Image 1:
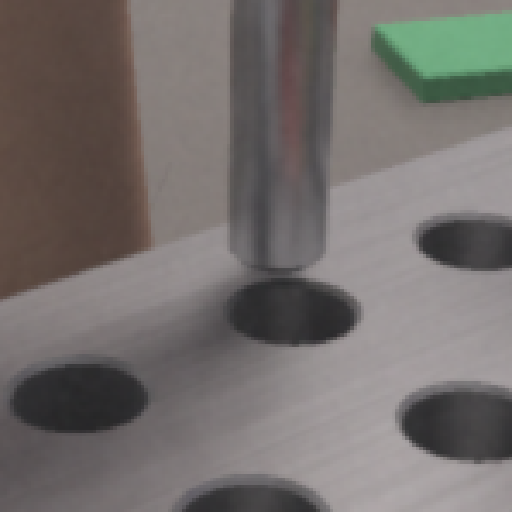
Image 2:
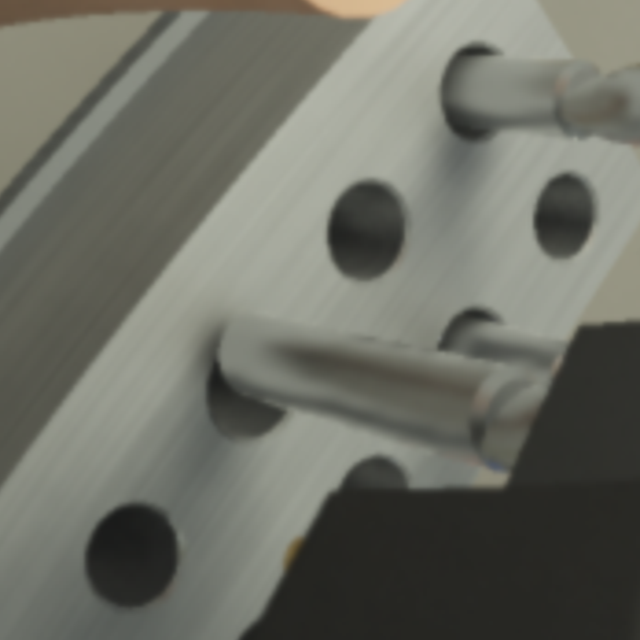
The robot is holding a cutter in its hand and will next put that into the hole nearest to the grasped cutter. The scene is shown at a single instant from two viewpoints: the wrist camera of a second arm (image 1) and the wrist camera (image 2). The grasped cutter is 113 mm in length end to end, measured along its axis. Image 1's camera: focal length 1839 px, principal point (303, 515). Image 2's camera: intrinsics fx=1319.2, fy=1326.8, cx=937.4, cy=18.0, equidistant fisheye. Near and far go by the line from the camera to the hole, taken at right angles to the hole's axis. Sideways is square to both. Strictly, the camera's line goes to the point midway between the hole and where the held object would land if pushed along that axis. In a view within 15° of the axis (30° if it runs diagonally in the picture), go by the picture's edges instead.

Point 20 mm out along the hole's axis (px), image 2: (339, 425)
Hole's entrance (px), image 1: (292, 311)
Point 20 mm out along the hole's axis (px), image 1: (297, 137)
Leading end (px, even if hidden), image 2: (250, 353)
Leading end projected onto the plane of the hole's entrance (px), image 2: (237, 347)
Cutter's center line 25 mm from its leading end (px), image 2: (363, 383)
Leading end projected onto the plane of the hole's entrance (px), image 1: (276, 284)
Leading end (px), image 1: (277, 256)
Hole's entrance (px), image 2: (254, 389)
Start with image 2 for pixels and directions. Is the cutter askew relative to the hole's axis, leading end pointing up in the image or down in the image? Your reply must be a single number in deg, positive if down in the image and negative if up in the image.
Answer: +3.0
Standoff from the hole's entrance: 3 mm
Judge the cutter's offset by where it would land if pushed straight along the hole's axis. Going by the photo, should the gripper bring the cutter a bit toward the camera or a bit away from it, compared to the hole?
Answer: A bit away from the camera, 5 mm.
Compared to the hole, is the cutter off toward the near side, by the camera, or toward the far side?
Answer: Toward the near side, 5 mm.
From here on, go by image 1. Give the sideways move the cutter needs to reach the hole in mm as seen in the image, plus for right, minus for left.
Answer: +2 mm
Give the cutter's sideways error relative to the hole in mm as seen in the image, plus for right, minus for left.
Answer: -2 mm
